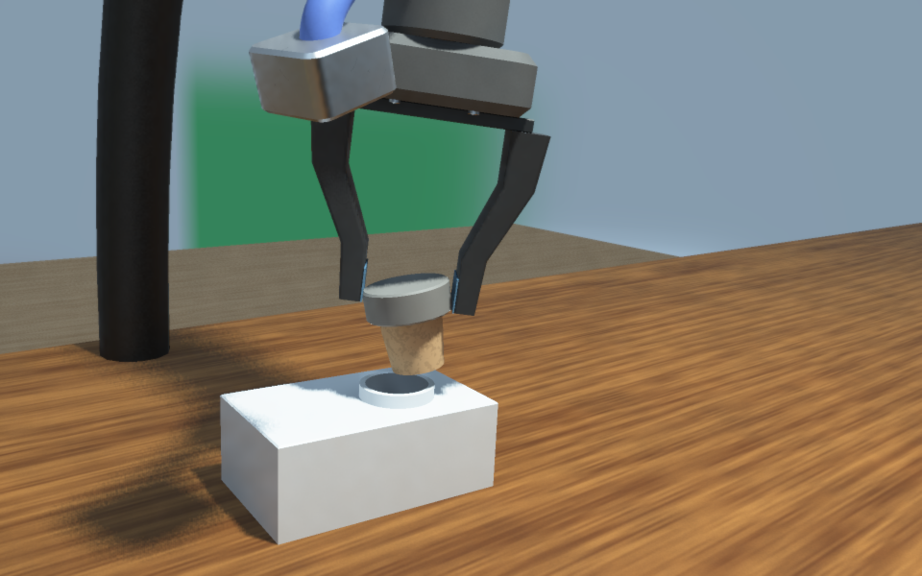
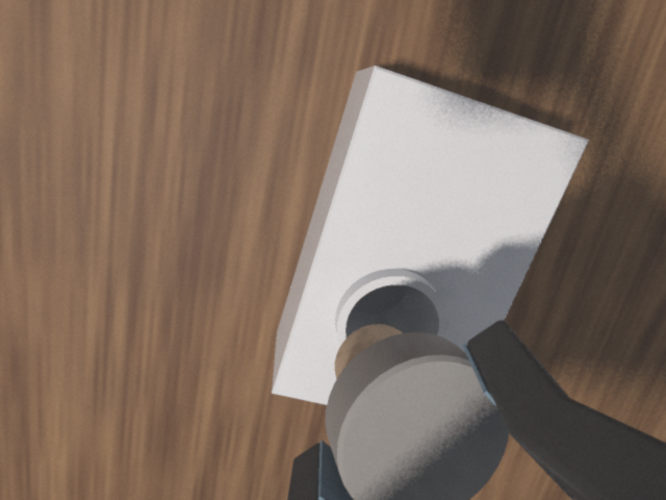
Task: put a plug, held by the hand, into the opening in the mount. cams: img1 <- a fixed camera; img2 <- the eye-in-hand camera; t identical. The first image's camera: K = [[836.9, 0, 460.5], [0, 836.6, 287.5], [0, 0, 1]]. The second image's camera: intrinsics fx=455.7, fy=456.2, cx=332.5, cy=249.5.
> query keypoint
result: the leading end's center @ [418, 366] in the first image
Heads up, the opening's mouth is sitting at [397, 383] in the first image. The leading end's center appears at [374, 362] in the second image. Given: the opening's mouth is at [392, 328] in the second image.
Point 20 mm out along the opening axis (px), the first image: [398, 342]
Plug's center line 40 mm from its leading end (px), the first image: [405, 284]
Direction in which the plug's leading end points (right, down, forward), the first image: [0.14, 0.96, 0.23]
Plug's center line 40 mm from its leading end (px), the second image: [427, 442]
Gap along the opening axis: 9 mm
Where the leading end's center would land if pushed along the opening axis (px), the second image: [369, 347]
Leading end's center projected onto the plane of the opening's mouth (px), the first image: [417, 383]

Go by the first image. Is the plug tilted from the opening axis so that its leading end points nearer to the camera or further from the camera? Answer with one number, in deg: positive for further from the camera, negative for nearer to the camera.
0

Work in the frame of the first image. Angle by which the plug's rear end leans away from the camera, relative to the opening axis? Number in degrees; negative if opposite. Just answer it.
0

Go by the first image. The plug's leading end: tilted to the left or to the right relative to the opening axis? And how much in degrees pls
Right, 11 degrees

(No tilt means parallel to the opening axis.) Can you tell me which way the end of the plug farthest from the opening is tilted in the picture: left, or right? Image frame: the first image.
Left

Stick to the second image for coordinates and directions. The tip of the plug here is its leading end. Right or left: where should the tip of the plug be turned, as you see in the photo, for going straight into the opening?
right
